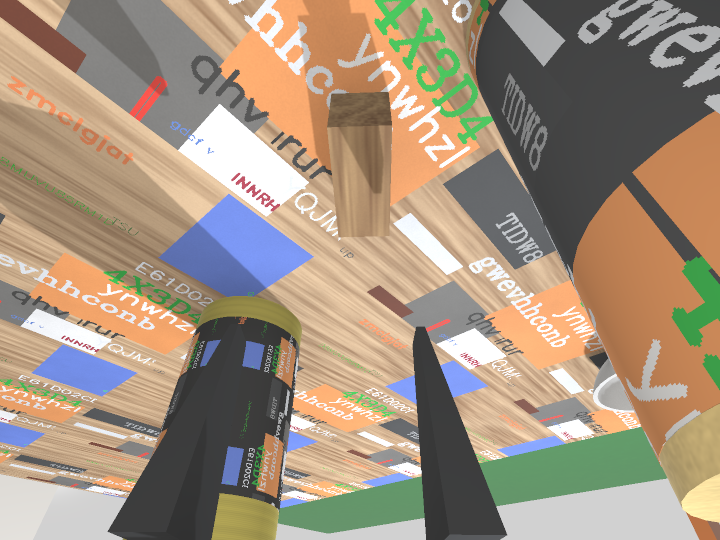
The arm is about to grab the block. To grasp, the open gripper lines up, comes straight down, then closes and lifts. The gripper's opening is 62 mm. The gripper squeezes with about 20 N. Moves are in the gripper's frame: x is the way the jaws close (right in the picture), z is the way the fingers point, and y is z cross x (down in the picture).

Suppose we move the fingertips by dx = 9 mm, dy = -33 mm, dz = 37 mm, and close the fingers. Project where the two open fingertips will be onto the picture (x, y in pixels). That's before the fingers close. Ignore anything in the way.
(270, 197) and (440, 200)

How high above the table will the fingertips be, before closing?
30 mm

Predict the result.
The fingers miss it, and close on air.
